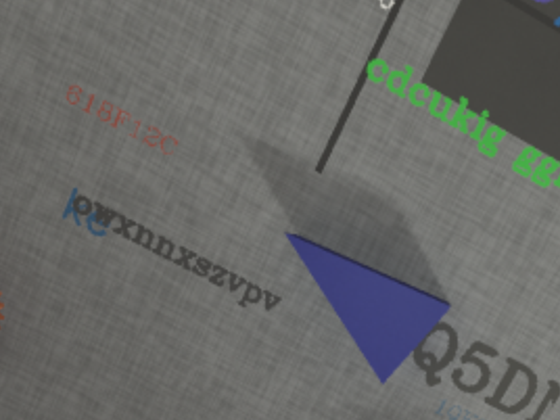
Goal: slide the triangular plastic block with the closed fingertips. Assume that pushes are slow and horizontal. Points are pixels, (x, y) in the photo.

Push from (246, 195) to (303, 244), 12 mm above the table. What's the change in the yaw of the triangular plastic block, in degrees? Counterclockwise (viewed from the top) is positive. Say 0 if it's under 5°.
0
